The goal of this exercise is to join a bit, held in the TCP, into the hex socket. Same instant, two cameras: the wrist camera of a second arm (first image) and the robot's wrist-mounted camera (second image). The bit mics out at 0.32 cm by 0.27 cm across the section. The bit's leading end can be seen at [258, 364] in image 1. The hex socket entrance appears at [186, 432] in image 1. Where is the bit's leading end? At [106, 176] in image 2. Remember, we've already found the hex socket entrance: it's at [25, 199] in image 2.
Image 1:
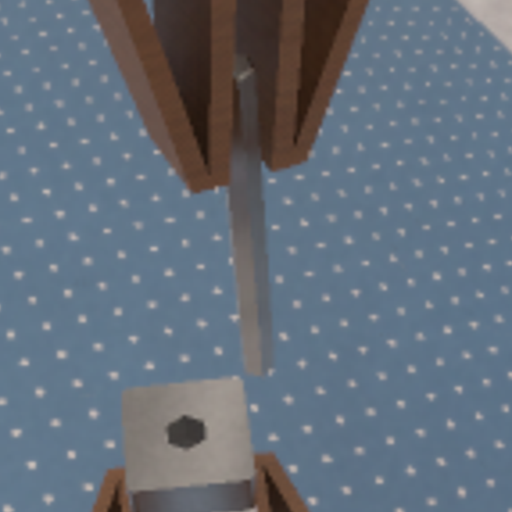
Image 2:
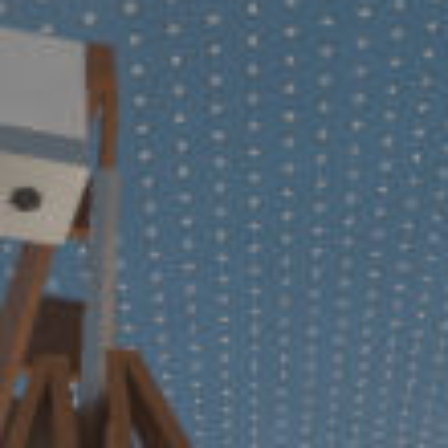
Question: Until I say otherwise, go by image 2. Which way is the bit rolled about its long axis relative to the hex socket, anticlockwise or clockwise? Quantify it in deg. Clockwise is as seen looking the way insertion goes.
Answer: Hard to tell from this view: probably between 1° clockwise and 30° anticlockwise. A closer look or another angle would help.
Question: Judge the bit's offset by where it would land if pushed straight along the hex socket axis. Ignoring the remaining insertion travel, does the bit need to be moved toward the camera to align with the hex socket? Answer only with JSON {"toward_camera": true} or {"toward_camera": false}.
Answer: {"toward_camera": false}
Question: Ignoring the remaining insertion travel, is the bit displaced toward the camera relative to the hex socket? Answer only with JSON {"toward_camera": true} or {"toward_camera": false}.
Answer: {"toward_camera": true}
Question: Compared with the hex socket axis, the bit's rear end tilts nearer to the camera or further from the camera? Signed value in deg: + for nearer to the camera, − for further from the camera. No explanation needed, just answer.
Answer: -6
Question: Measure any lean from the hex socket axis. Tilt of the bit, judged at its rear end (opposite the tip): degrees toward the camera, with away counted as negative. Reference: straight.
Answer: -6°
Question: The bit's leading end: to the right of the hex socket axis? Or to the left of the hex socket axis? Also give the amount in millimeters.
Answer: right, 8.8 mm
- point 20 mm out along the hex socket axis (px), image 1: [168, 275]
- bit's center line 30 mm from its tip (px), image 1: [239, 137]
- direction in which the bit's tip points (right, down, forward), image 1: [0.10, 0.44, 0.89]
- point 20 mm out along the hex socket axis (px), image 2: [23, 333]
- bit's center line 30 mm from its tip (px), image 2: [94, 410]
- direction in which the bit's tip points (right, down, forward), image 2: [0.03, -0.84, 0.55]
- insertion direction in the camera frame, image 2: [-0.04, -0.77, 0.63]
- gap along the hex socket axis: 1.1 mm
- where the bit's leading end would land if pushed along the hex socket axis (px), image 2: [106, 169]
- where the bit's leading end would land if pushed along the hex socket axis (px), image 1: [258, 372]
